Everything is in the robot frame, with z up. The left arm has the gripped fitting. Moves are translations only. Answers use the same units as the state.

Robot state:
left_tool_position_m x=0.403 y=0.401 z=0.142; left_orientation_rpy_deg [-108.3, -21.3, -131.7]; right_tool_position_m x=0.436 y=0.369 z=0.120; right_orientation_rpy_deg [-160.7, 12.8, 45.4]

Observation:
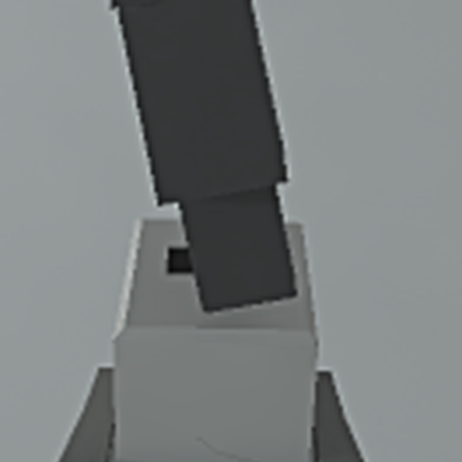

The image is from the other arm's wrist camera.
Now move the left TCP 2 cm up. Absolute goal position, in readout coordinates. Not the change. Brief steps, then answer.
Now at x=0.403 y=0.401 z=0.142
Move by x=0.000 y=0.000 z=0.020
x: 0.403 + 0.000 = 0.403
y: 0.401 + 0.000 = 0.401
z: 0.142 + 0.020 = 0.162
=> x=0.403 y=0.401 z=0.162
